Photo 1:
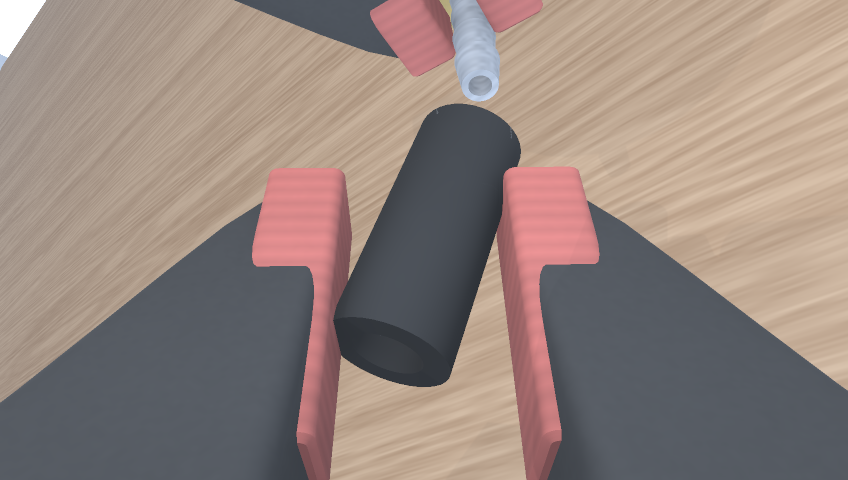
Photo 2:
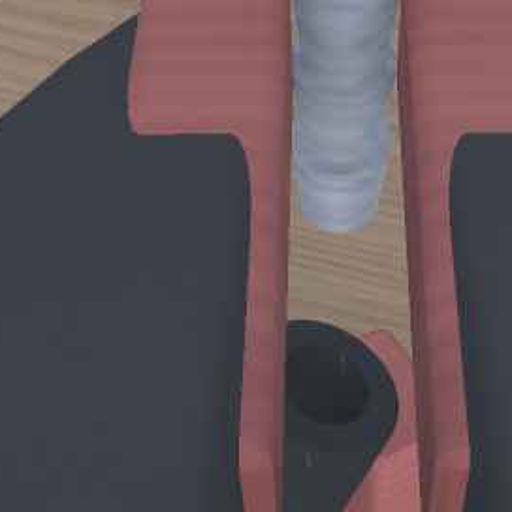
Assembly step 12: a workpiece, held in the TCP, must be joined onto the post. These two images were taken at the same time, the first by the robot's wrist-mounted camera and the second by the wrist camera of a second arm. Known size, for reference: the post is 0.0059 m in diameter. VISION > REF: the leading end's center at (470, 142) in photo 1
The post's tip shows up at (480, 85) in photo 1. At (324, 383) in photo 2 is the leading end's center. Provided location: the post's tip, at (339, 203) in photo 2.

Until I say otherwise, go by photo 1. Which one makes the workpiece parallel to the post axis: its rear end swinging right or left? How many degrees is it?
19° right
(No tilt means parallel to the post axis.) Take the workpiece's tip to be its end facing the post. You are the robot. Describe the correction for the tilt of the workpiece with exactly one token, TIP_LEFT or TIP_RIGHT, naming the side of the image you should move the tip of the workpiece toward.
TIP_LEFT
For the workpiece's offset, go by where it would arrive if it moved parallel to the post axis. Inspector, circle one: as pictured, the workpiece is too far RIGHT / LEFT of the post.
Left
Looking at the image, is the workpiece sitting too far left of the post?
Yes
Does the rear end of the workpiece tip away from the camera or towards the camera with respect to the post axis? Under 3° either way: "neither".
Away
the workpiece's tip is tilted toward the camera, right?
yes
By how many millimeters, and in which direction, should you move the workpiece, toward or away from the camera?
2.7 mm away from the camera
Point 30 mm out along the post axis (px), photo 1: (504, 274)
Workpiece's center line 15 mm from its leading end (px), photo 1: (426, 254)
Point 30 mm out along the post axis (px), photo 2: (330, 470)
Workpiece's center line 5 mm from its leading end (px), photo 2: (298, 427)
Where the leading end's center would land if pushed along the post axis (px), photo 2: (327, 243)
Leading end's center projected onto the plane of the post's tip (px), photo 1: (463, 69)
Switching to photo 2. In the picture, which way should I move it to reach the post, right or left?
right
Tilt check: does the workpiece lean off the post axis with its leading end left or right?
Right
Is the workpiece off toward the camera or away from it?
toward
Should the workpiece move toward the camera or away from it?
away
